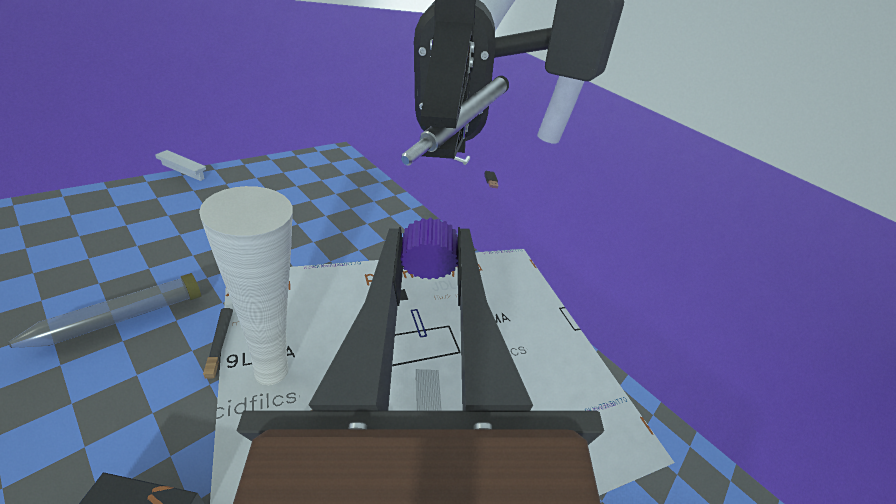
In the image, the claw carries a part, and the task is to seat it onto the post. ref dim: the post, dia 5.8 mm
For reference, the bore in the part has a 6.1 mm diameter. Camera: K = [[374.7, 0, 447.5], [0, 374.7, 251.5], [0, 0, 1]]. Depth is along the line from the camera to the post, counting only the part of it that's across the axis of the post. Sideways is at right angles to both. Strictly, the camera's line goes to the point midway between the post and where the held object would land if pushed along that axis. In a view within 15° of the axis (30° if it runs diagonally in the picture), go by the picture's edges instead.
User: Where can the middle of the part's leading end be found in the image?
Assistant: [430, 237]

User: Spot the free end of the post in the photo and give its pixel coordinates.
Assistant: [405, 160]

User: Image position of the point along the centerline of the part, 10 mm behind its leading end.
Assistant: [429, 255]

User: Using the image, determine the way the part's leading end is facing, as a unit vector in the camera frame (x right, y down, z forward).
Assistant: [0.00, -0.77, 0.64]

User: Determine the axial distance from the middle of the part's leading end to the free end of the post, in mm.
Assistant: 15.2 mm

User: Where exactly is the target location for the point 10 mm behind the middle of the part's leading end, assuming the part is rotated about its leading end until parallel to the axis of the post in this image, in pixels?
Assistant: [418, 250]

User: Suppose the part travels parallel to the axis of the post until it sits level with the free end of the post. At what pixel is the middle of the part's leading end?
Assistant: [447, 218]

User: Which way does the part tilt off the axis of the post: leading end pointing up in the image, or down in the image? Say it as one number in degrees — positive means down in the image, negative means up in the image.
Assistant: -27

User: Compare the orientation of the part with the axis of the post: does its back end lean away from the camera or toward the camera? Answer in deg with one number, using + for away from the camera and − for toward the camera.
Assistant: -13
